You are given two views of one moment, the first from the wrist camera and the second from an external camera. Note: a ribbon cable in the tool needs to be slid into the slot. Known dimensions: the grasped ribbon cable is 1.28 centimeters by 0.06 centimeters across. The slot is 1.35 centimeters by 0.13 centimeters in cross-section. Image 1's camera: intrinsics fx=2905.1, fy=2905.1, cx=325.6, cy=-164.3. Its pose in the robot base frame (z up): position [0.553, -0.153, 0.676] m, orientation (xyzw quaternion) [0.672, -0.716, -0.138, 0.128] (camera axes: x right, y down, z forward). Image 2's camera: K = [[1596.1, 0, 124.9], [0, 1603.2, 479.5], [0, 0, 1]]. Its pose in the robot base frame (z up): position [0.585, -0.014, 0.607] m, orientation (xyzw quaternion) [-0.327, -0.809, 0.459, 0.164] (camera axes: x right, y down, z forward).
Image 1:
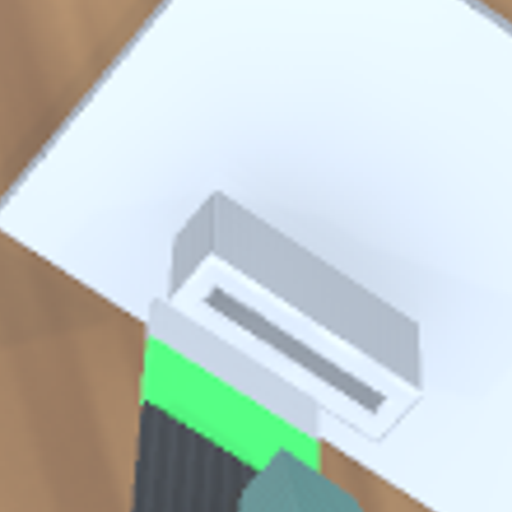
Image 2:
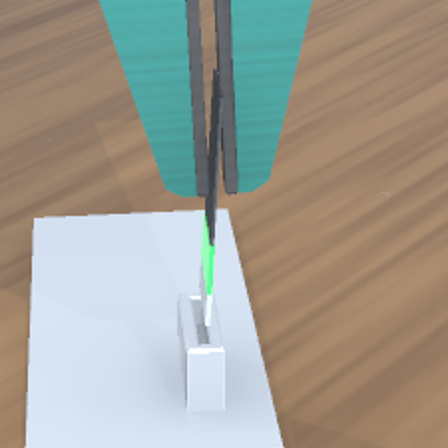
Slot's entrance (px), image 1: (295, 353)
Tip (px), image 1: (235, 352)
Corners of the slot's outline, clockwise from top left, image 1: (216, 290), (386, 401), (373, 415), (203, 304)
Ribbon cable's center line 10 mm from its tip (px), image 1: (230, 456)
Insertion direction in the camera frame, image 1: [0.00, -0.37, 0.93]
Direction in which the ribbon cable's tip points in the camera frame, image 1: [0.00, -0.45, 0.89]
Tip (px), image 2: (204, 305)
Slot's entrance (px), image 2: (200, 319)
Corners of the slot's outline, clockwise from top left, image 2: (191, 297), (201, 296), (210, 342), (199, 343)
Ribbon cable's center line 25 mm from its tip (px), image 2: (216, 105)
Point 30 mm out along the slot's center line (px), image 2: (198, 88)
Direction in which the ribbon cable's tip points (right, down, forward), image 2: [-0.03, 0.88, 0.48]
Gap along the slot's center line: 4.0 mm
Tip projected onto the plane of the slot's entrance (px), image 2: (204, 334)
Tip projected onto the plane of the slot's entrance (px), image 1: (237, 318)

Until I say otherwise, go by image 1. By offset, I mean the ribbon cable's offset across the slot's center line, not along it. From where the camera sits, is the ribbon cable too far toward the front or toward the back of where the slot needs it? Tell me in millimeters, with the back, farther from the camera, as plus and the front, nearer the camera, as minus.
-2.4 mm

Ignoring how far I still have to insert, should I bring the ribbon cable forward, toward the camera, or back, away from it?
I should bring it back.

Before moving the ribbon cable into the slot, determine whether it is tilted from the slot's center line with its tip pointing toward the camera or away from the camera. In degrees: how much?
Toward, 5°

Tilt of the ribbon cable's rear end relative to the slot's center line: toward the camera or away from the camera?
Away

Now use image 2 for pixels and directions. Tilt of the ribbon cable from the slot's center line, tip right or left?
Left
